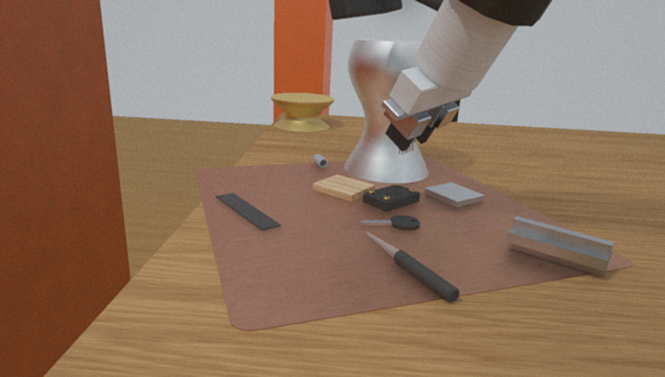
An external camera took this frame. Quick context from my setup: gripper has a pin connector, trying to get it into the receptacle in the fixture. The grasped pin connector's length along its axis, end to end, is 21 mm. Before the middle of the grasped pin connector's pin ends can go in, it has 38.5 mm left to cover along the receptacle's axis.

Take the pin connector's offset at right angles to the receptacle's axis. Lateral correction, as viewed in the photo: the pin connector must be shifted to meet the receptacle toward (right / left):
Left
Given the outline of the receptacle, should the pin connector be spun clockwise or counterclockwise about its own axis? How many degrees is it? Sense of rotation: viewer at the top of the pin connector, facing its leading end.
Hard to tell from this view: probably between 21° clockwise and 8° counterclockwise. I'd look again from closer, or from another side.
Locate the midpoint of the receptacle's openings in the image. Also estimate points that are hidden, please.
x=393, y=193
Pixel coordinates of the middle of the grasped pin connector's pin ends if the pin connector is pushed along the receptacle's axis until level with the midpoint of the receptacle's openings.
x=402, y=191
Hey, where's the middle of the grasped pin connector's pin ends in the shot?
x=406, y=152
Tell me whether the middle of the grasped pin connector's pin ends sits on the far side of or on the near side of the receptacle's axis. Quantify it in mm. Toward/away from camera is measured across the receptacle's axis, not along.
Unclear from this view: probably between 5.0 mm to the far side and 18.0 mm to the far side. A closer look or another angle would help.
